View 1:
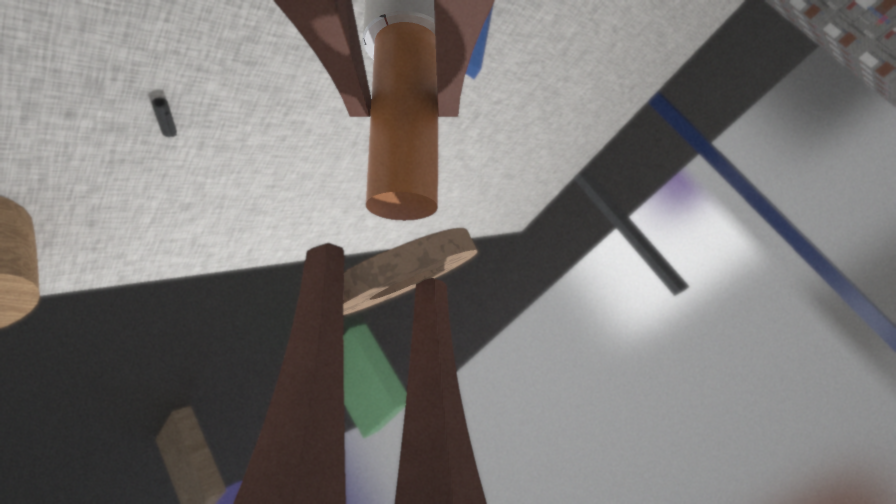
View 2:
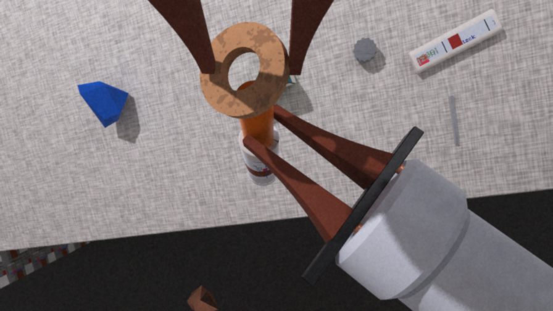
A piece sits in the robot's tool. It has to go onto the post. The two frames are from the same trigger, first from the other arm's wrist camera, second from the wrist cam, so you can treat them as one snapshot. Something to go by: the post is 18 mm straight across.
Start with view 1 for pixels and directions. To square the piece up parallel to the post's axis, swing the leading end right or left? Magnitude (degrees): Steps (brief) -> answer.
Leading end at (394, 262)
10 mm back along its center line: (410, 298)
If it were straight, that would be at (393, 301)
The difference has a component of 17.3 px right
At about 4.08 px/mm, that's 17.3 / 4.08 = 4.2 mm
Its rear end leans asin(4.2 / 10) = 25° that way, so its leading end points left
Answer: 25 degrees right

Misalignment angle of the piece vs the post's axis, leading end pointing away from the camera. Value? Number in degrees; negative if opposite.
-8

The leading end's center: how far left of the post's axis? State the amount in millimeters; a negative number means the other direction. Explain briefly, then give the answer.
Leading end at (394, 262), post at (401, 207)
Gap along the axis ≈ 12.9 mm
Pushed straight on, it lands at (396, 214)
Its miss has a component of 5.6 px left
Scale that way ≈ 3.96 px/mm
Offset = 5.6 / 3.96 = 1.4 mm
Answer: 1.4

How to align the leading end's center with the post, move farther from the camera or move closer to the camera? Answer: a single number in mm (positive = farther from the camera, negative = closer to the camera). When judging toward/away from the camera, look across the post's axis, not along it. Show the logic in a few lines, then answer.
View 1: leading end at (394, 262), post at (401, 207)
View 2: leading end at (246, 73), post at (253, 97)
Let g be the gap along the axis, d the offset away from view 1's camera, and s the offset to the right in view 1
s ≈ -1.4 mm
In view 1 it looks 13.7 mm out along the axis: 0.92 g + 0.4 d = 13.7
In view 2 it looks -1.8 mm across the axis (right is positive): -0.61 d - 0.79 s = -1.8
Solving: g = 12.8 mm, d = 4.8 mm
Answer: -4.8
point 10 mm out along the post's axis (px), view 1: (400, 244)
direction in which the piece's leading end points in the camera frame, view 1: [-0.41, -0.90, 0.12]
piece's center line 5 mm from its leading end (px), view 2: (241, 69)
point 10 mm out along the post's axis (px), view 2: (252, 85)
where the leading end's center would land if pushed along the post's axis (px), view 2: (249, 88)
